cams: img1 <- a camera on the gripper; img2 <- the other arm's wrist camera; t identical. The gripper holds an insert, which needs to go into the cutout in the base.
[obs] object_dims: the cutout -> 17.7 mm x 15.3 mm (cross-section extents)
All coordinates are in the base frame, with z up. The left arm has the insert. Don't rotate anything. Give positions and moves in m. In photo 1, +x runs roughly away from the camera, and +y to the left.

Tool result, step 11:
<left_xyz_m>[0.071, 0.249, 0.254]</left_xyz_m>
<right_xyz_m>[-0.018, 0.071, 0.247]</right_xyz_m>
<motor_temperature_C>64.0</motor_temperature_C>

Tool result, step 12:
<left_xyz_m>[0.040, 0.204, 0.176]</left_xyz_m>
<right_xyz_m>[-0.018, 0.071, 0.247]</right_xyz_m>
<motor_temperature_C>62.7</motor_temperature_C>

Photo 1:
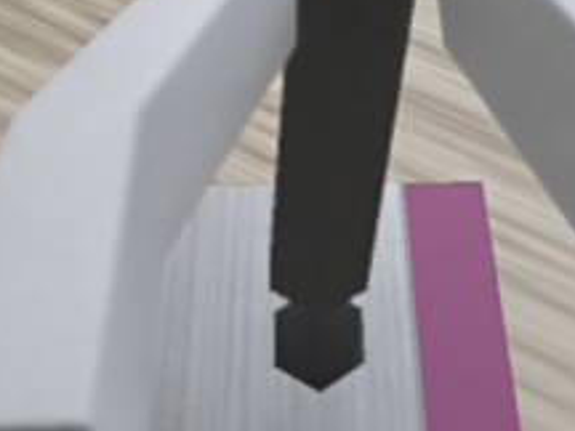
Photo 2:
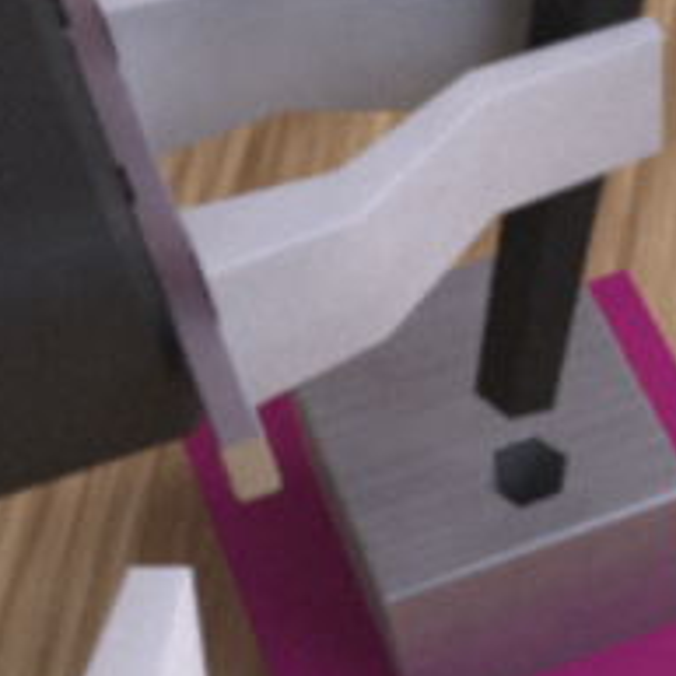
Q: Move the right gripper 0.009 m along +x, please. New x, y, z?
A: [-0.009, 0.071, 0.247]
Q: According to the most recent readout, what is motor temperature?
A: 62.7 C
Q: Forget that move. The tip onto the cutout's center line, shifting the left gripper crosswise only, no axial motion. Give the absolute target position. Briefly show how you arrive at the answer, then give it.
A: Now at [0.040, 0.204, 0.176]
Move by [0.000, -0.001, 0.000]
x: 0.040 + 0.000 = 0.040
y: 0.204 - 0.001 = 0.203
z: 0.176 + 0.000 = 0.176
Final answer: [0.040, 0.203, 0.176]
